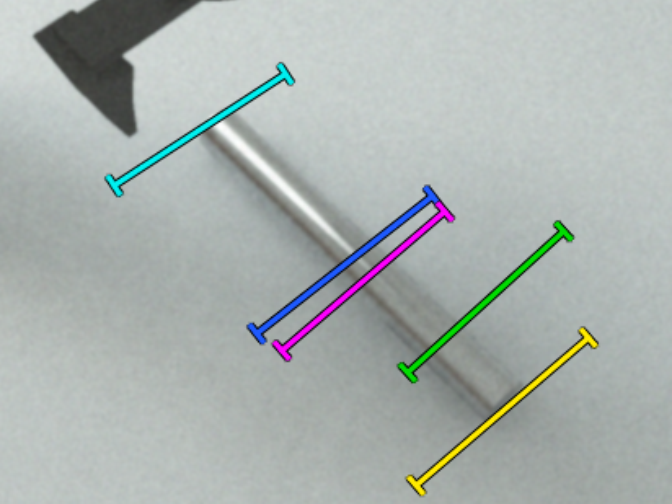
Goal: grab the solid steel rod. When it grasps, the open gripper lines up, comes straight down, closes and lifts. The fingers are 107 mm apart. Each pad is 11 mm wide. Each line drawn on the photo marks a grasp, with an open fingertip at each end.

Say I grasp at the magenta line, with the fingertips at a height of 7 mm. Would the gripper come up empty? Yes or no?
No
